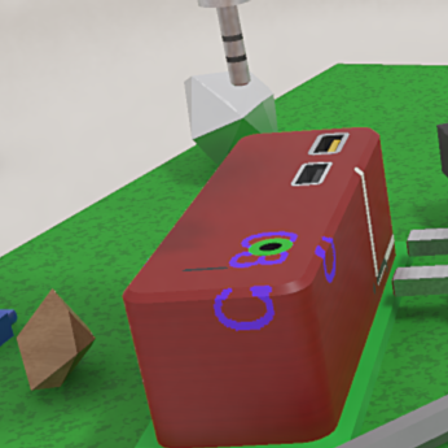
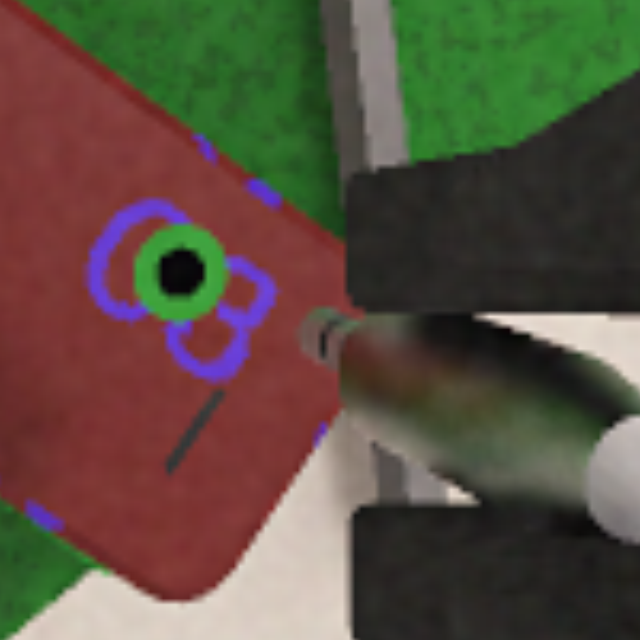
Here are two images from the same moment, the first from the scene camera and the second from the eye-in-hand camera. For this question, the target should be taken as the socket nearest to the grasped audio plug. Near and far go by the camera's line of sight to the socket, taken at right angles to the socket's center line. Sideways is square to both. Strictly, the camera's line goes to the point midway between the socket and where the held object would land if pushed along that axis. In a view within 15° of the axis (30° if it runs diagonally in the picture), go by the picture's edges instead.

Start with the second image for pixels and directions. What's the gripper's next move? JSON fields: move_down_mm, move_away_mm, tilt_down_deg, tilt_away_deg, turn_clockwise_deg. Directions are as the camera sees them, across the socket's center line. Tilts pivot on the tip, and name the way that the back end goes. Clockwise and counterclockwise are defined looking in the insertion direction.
{"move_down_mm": 0.1, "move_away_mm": 0.0, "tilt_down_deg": 0, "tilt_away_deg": 0, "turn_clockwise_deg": 0}
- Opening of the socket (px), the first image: (270, 247)
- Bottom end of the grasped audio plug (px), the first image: (241, 84)
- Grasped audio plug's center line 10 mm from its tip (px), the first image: (230, 25)
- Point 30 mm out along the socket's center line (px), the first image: (240, 83)
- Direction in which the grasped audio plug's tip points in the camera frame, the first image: [0.08, 0.89, 0.45]
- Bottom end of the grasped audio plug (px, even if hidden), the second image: (320, 332)
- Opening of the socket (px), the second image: (180, 273)
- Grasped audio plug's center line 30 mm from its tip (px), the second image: (544, 434)
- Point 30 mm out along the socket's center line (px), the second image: (320, 334)
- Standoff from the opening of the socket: 29.8 mm
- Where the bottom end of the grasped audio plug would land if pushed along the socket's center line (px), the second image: (180, 272)
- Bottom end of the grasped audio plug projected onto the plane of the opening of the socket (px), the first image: (270, 246)
